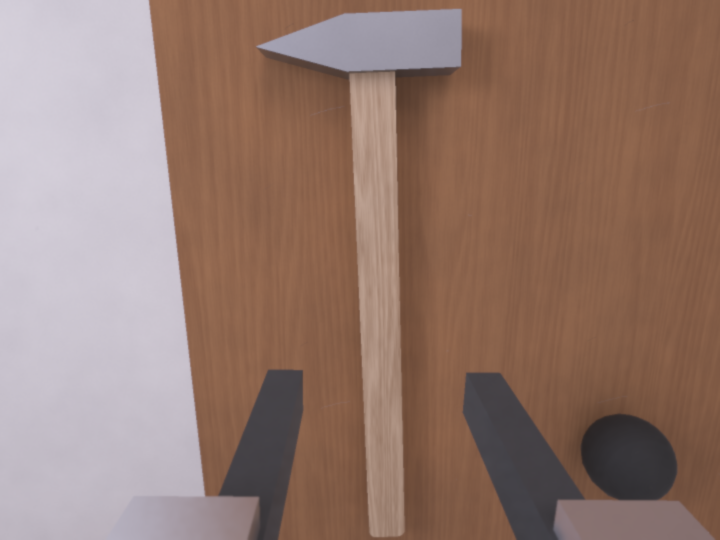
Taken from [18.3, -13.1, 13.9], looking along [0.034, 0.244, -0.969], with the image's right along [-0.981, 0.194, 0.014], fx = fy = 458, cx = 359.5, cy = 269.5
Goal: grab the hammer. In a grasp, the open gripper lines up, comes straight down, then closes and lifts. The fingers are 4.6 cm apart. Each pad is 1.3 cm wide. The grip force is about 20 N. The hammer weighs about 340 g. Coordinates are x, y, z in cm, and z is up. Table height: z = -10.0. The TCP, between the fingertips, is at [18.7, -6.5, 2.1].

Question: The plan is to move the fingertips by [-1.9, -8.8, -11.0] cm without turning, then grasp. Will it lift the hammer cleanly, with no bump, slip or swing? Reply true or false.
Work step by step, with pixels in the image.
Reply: Open fingertips: [326, 98] and [423, 101]
Their height above the table: 1.1 cm
Way in: clear.
The fingers overlap it by 0.6 cm from their tips.
Width at the pads: 2.0 cm
Once gripped, the pads press on it head-on.
Weight: about 340 g
Center of mass: [377, 98], 0.3 cm horizontally from the middle of where it's gripped
The pads can hold that.
Answer: true
